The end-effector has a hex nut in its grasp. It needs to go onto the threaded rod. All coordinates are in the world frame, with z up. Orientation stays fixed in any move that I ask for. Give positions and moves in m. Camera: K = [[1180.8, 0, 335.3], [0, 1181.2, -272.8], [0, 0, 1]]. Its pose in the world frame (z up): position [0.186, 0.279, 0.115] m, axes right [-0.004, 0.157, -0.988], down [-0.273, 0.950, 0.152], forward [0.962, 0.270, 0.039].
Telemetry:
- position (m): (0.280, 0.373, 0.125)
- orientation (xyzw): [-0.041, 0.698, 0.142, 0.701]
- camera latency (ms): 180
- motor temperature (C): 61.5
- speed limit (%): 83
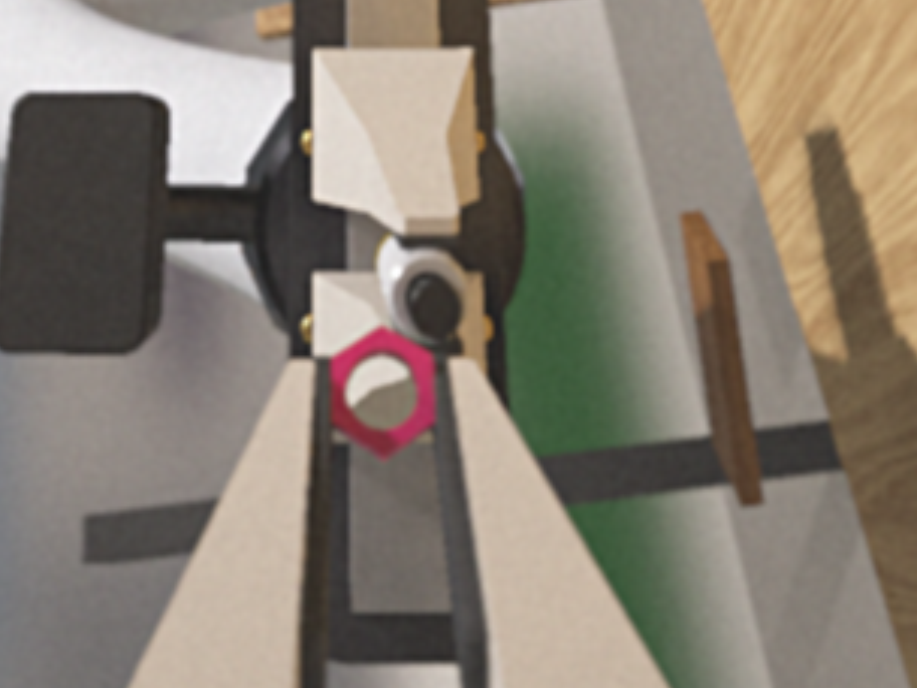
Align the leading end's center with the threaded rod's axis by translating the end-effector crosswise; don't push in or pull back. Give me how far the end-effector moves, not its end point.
(0.004, -0.004, -0.007)
